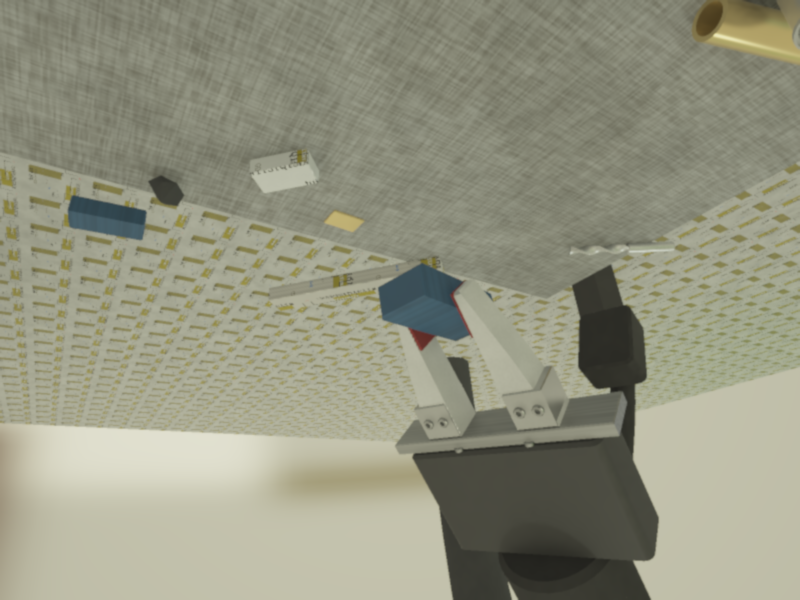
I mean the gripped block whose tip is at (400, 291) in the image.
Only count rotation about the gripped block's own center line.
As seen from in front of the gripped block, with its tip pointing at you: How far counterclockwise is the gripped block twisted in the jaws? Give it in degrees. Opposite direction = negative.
8
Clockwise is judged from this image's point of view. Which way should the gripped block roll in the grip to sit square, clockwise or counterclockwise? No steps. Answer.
Clockwise
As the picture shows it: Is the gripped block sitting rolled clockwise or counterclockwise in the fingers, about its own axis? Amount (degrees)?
8 deg counterclockwise
